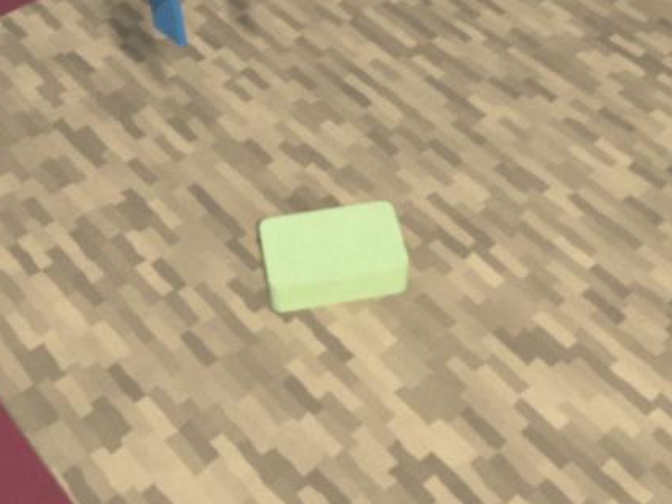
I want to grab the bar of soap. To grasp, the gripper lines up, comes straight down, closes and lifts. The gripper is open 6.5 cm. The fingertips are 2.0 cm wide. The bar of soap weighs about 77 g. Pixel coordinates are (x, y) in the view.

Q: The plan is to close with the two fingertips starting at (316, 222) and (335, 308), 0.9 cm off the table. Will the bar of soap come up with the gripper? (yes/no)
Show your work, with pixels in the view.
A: Way in: clear.
The fingers overlap it by 1.4 cm from their tips.
Width at the pads: 5.1 cm
Once gripped, the pads press on it head-on.
Weight: about 77 g
Center of mass: (333, 255), 0.6 cm horizontally from the middle of where it's gripped
The pads can hold that.
Answer: yes
